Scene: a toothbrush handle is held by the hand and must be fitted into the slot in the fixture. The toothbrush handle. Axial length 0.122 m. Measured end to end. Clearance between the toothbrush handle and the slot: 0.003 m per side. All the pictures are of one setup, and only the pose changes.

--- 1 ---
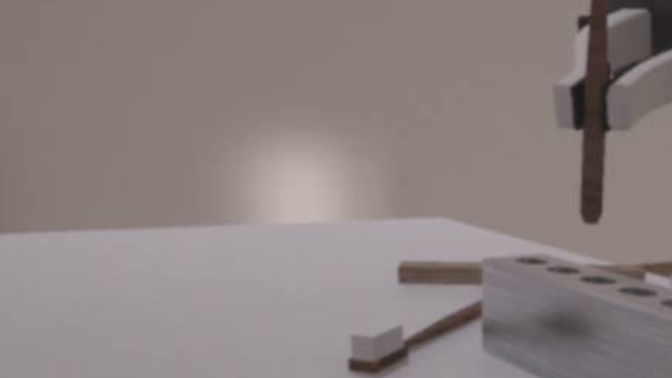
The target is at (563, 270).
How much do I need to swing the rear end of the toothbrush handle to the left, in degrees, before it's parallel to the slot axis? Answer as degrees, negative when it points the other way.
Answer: 0.0
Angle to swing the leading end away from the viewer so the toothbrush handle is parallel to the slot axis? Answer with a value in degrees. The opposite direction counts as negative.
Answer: 0.0
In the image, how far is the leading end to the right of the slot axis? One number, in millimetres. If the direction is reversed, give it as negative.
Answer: +9.5
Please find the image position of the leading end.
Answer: (590, 223)
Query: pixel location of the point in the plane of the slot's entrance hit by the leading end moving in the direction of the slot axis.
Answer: (589, 268)

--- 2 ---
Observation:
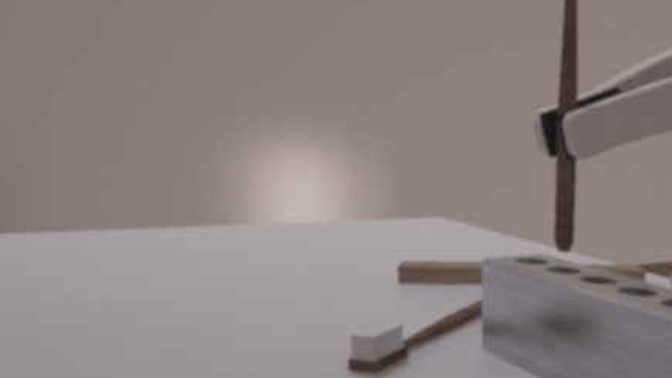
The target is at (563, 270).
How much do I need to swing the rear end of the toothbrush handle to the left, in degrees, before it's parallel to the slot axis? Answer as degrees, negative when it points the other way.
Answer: 0.0
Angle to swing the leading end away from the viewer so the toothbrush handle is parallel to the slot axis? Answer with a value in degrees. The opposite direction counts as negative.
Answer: 0.0
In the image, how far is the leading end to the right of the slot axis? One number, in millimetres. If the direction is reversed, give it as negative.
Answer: 0.0
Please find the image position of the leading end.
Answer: (563, 251)
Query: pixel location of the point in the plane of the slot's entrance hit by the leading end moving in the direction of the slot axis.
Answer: (563, 270)

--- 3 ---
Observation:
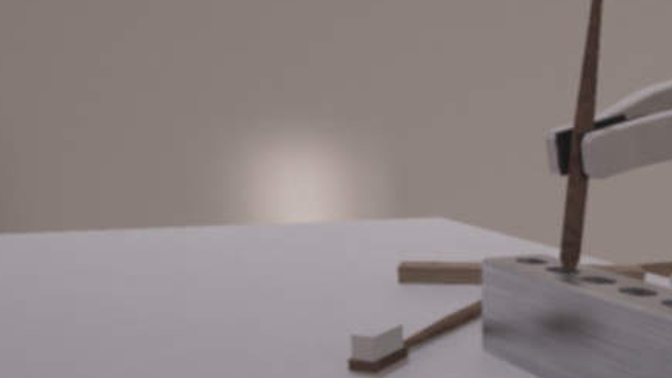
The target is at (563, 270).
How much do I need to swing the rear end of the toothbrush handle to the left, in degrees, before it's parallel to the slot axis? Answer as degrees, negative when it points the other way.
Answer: +4.3
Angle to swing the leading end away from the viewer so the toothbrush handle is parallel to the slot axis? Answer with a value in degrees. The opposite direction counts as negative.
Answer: +3.2
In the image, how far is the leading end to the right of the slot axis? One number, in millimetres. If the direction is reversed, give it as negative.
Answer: +2.0
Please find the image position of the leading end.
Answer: (568, 269)
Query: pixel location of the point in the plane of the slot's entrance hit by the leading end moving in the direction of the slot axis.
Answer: (568, 269)
